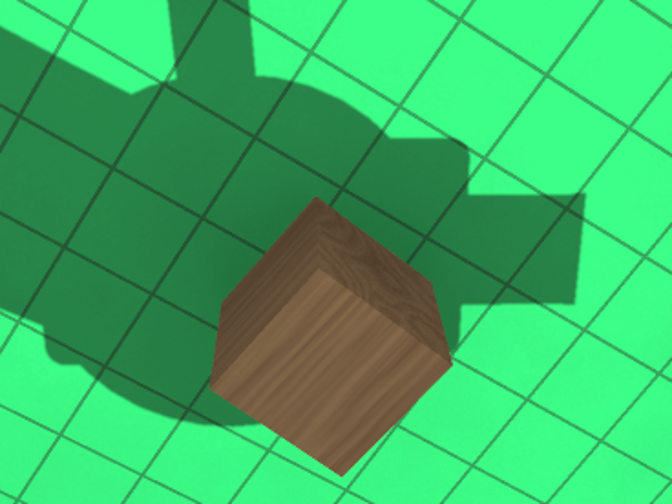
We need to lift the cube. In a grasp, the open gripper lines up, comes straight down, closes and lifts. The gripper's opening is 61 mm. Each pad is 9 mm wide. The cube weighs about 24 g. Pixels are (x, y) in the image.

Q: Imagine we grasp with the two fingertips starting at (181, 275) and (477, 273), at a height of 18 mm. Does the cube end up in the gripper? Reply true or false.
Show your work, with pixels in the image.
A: Way in: clear.
The fingers overlap it by 16 mm from their tips.
They meet a corner or a slope.
That's too steep for friction to hold.
Answer: false
